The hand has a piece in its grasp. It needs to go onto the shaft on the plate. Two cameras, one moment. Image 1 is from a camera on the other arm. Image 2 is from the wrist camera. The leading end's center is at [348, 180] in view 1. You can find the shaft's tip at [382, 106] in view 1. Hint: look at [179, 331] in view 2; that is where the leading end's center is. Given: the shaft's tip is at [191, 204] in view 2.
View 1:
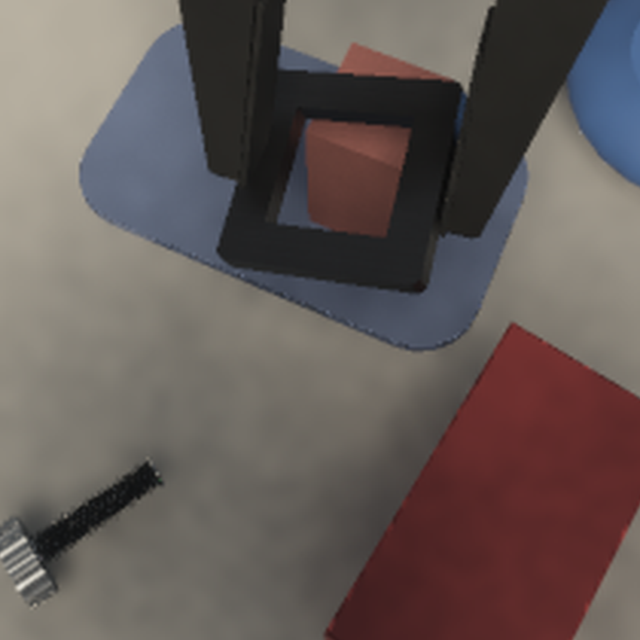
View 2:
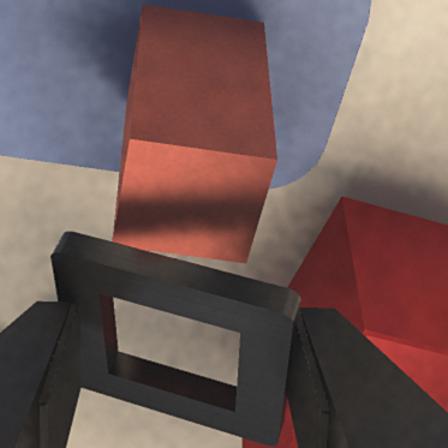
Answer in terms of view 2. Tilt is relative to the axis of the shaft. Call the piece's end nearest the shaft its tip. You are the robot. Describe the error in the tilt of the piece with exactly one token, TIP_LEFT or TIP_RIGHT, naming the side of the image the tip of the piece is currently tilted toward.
TIP_RIGHT
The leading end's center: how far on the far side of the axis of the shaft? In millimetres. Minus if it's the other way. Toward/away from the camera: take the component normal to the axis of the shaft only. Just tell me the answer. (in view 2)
19
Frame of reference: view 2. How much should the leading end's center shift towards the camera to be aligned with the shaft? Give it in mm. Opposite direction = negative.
19
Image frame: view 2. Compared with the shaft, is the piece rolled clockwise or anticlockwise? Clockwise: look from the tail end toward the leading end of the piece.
anticlockwise
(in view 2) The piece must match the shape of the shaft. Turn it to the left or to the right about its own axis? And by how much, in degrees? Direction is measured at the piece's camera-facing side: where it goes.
9° right
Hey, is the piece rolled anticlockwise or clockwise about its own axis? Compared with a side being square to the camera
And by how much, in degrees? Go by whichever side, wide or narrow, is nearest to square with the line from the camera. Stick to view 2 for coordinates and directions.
13° anticlockwise
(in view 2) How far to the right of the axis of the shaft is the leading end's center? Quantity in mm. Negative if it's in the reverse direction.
-1
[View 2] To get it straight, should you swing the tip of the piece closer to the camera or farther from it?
farther
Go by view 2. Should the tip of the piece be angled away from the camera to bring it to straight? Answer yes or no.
yes
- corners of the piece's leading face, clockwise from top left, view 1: [280, 80], [471, 94], [426, 296], [224, 267]
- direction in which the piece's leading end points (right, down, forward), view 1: [0.34, 0.49, 0.80]
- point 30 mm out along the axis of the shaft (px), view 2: [188, 377]
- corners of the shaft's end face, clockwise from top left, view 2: [129, 138], [277, 159], [246, 263], [111, 245]
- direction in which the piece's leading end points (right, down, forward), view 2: [0.35, -0.68, 0.65]
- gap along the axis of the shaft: 7 mm
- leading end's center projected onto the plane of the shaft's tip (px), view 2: [180, 296]
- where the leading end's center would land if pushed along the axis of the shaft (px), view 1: [347, 199]
